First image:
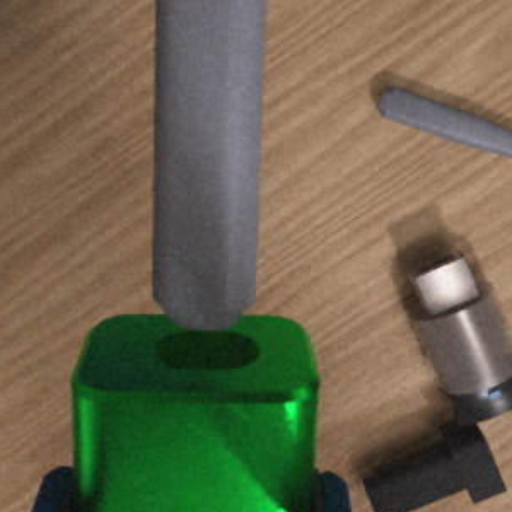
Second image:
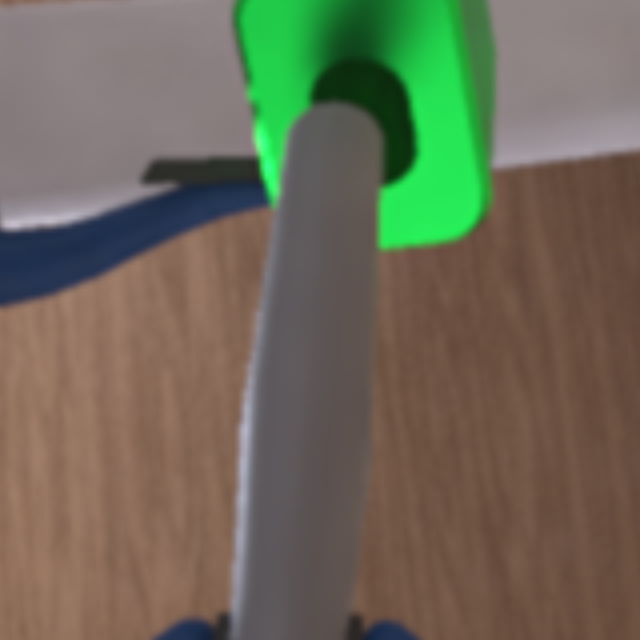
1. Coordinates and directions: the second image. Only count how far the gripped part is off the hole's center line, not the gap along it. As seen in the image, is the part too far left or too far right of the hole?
Too far left
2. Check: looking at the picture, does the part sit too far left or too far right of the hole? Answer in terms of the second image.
Too far left
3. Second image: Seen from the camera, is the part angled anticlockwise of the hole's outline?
No
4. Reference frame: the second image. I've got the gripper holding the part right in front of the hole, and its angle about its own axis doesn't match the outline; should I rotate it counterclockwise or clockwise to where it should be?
Rotate it 11.8° counterclockwise.
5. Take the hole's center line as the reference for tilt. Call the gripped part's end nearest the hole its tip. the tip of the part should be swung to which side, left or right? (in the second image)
right
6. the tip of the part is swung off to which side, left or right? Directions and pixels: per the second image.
left
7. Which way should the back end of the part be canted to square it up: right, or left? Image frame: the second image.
It should be canted left.
